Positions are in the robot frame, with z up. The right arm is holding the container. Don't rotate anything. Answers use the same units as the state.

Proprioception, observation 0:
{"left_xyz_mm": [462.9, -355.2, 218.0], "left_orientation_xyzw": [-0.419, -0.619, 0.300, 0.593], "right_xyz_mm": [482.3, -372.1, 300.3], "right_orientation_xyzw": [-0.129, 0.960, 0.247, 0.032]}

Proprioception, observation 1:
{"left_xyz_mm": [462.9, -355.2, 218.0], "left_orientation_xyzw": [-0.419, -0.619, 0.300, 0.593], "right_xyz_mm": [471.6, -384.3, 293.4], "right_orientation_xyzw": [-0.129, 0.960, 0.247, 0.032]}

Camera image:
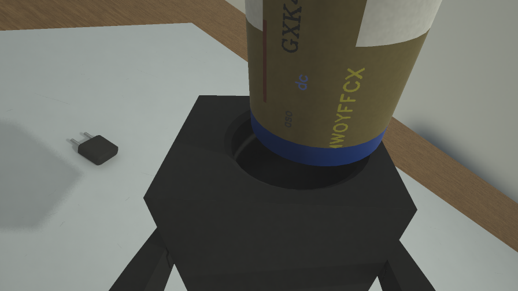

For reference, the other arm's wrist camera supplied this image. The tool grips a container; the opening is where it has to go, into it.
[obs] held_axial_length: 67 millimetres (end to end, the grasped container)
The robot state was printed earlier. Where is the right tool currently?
[471.6, -384.3, 293.4]
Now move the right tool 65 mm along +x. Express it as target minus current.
[65.0, 0.0, 0.0]
